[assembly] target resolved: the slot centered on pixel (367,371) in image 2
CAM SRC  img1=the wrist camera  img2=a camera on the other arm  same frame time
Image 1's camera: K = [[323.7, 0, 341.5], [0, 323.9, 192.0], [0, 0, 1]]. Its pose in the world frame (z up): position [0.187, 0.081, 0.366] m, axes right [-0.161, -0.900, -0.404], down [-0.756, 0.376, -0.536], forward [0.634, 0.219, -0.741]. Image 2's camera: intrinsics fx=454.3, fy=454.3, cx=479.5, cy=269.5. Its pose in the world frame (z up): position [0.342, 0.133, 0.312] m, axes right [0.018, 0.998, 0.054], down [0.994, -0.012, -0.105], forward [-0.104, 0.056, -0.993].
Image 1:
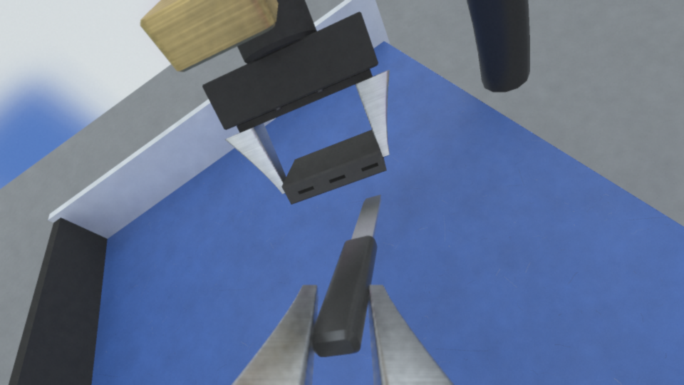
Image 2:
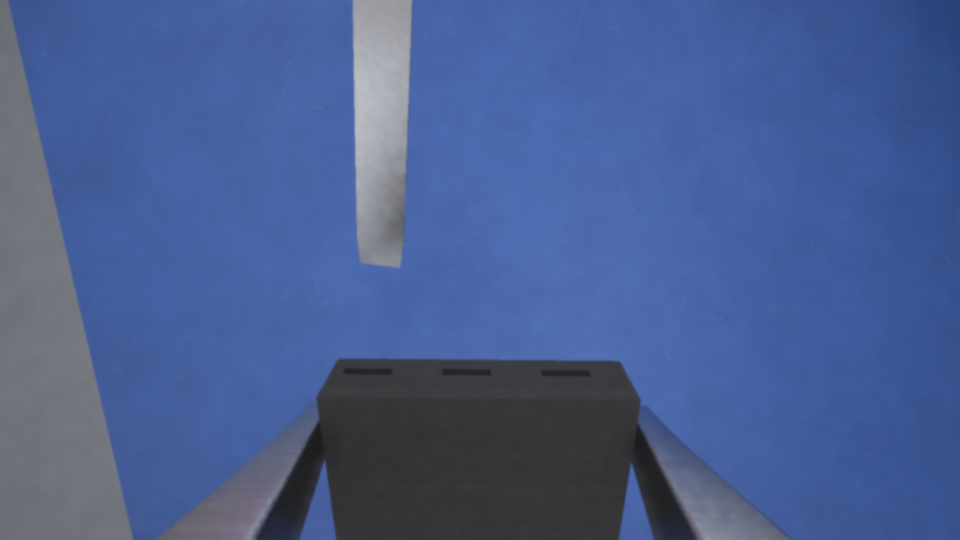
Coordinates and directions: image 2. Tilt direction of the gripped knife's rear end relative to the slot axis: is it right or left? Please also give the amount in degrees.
Right, 4°
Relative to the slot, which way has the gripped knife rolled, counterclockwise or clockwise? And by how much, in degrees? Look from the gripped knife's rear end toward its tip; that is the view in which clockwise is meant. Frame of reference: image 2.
Clockwise, 2°
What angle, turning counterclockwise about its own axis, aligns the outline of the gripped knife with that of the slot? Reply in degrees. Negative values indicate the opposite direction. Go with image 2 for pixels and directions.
2
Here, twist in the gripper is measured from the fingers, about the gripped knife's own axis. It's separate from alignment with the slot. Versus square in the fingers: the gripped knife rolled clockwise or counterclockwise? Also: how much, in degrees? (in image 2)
Counterclockwise, 20°
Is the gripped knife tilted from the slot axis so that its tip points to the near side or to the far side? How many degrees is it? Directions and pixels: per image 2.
Far side, 9°
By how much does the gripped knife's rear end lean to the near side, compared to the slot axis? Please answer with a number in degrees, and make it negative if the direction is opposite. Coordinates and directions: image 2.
9
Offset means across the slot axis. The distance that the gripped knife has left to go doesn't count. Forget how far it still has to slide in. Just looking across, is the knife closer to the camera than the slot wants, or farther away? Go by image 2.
farther away
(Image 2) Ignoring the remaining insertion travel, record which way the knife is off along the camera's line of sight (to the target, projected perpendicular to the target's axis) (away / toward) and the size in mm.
Away, 11.0 mm
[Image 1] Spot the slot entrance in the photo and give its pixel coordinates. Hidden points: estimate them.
(369, 167)
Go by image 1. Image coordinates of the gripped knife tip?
(373, 197)
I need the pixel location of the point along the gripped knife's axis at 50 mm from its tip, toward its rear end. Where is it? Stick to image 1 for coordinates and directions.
(365, 228)
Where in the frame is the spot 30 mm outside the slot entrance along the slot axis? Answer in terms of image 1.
(371, 183)
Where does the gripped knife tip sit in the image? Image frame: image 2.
(380, 264)
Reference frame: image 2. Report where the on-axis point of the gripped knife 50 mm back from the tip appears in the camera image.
(382, 70)
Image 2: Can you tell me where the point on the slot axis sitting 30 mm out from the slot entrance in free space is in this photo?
(358, 268)
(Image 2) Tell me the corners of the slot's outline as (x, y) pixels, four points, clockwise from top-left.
(344, 368), (393, 368), (391, 374), (341, 374)
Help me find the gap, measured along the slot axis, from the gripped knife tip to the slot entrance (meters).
0.0267 m
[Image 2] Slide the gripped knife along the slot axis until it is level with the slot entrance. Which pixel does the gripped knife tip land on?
(386, 348)
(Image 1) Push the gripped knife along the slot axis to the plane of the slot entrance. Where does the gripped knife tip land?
(371, 181)
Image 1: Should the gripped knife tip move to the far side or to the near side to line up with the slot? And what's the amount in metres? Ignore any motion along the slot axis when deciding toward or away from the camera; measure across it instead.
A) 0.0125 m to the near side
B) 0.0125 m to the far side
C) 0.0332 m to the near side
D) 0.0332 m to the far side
A
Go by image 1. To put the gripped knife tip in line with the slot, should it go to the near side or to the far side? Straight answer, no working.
Near side
